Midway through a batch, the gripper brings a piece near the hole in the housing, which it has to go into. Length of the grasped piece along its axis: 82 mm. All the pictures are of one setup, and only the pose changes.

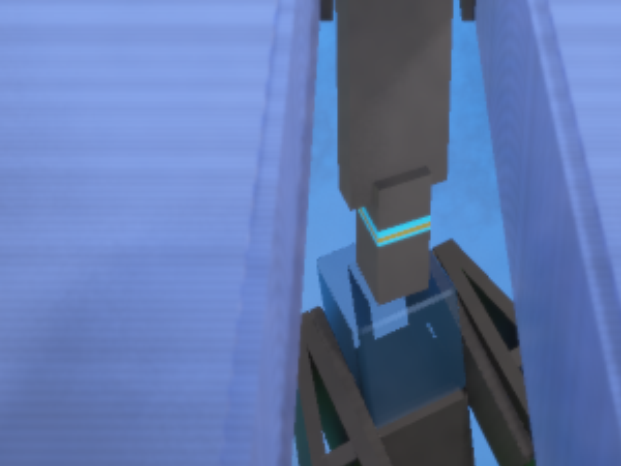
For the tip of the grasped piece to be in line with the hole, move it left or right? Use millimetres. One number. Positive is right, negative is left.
-0.8
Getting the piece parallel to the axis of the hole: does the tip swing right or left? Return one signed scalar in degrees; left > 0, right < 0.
-6
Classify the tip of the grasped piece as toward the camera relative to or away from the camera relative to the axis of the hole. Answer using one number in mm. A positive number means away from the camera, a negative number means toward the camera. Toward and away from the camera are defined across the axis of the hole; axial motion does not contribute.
-1.6
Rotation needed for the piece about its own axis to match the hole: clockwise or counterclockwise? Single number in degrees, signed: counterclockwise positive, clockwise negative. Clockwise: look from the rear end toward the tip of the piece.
+1
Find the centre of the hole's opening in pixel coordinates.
x=384, y=272
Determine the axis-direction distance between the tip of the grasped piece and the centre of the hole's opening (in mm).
0.6 mm

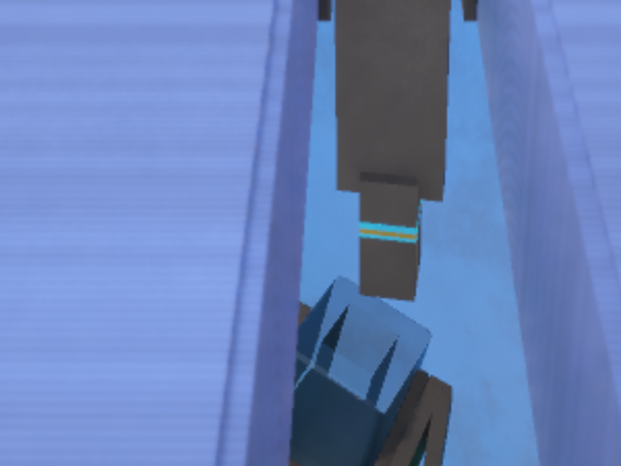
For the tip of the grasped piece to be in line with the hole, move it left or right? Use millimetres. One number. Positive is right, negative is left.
-1.1
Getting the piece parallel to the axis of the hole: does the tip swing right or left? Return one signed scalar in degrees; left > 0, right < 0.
+13
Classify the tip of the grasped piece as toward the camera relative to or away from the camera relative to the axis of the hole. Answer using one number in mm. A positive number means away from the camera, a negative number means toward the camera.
+5.7
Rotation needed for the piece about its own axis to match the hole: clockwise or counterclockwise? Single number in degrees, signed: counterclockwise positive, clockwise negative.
-20
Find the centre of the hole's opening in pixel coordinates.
x=360, y=337
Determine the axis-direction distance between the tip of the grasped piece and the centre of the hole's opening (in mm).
4.0 mm

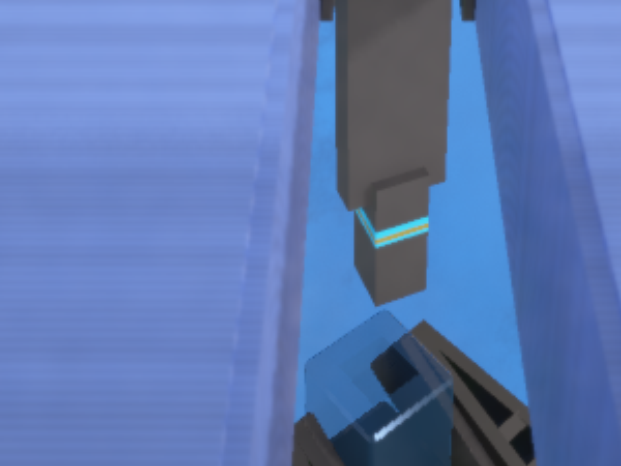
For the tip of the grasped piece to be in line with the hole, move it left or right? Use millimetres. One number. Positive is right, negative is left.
-1.2
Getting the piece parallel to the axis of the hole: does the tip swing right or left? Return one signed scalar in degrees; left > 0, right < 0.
0
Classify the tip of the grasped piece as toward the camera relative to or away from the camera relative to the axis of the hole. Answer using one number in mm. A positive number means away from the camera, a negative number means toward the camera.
+3.5
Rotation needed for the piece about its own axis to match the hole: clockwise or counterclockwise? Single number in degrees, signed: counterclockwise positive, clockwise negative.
+16
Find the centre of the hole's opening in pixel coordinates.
x=378, y=369
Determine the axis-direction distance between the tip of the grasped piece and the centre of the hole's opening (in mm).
10.2 mm

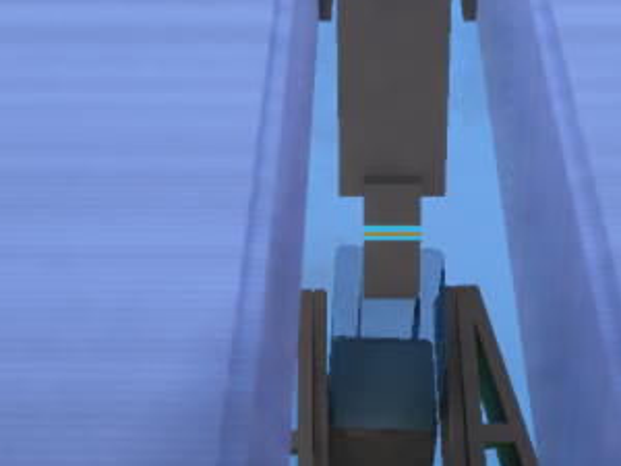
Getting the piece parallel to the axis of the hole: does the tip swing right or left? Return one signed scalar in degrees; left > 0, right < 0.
+3
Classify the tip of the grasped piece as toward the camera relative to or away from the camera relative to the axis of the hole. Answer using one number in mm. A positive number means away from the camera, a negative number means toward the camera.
+1.4
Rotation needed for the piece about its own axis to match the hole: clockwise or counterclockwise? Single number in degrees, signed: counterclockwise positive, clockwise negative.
0
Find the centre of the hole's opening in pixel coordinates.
x=390, y=291
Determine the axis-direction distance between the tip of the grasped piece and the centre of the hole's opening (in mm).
0.5 mm

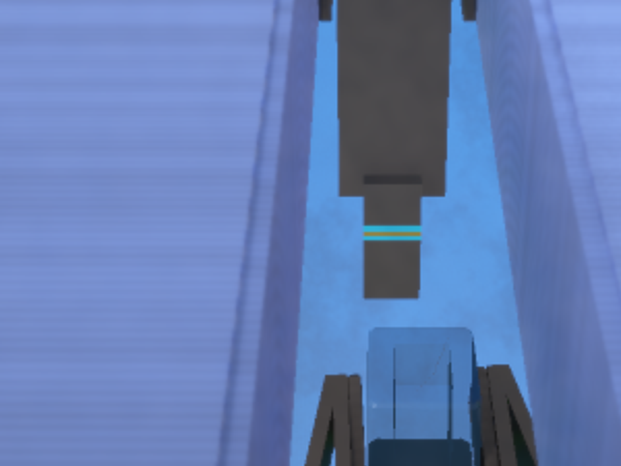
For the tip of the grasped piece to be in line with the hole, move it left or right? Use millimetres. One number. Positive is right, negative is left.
+3.7
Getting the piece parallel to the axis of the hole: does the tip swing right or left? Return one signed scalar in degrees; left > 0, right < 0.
0
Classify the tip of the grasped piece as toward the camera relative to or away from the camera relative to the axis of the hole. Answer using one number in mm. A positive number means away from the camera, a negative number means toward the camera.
-0.4
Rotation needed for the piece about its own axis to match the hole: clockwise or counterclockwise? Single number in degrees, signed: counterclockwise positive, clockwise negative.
0
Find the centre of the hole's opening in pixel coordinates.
x=422, y=363
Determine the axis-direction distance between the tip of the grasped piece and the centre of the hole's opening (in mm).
11.5 mm

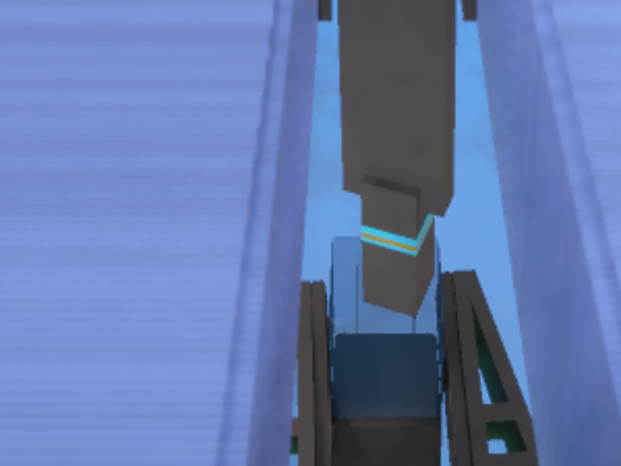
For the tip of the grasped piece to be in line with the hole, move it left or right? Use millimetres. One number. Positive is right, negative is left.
-1.5
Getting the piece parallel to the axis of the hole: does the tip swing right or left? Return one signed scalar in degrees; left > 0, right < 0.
+1
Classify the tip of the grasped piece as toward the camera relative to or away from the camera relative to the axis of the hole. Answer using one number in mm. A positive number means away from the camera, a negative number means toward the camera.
-2.2
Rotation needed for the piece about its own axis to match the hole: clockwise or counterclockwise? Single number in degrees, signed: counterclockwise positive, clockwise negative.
+21
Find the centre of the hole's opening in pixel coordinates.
x=385, y=275
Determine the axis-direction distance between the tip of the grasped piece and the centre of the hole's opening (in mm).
0.2 mm

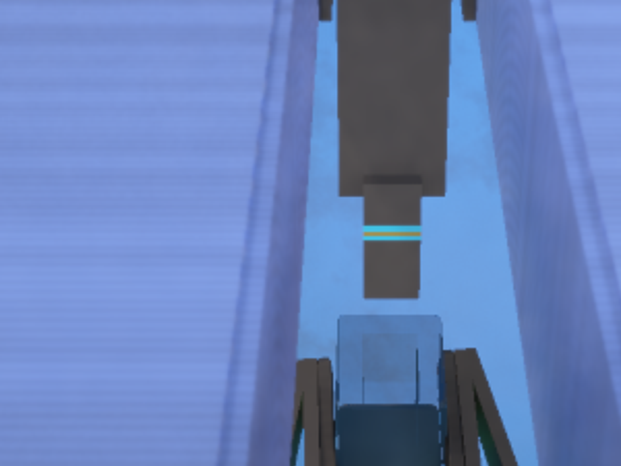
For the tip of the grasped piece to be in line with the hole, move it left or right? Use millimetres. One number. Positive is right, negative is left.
0.0
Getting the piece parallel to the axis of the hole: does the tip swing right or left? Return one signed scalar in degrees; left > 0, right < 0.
0
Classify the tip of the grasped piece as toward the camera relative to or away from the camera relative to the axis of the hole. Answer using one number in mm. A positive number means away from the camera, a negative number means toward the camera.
0.0
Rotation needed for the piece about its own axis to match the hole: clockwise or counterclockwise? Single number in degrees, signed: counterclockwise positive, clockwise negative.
0
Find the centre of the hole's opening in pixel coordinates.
x=390, y=357
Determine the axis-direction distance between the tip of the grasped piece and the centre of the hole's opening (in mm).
12.6 mm

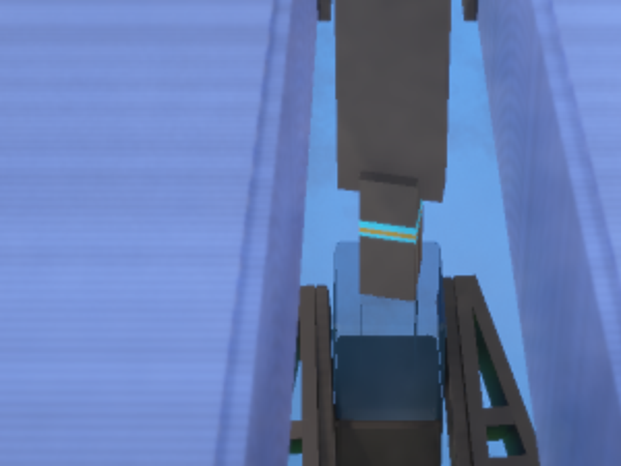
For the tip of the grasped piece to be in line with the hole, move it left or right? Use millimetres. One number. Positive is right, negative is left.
-0.3
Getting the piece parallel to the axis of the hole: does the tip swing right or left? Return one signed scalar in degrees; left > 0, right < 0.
0
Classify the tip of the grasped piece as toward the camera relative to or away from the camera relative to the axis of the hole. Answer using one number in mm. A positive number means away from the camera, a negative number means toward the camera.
-1.6
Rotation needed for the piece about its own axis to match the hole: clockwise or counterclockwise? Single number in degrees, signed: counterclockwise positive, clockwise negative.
+10
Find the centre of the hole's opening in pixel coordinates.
x=388, y=281
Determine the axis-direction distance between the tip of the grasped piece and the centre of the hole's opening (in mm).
2.5 mm
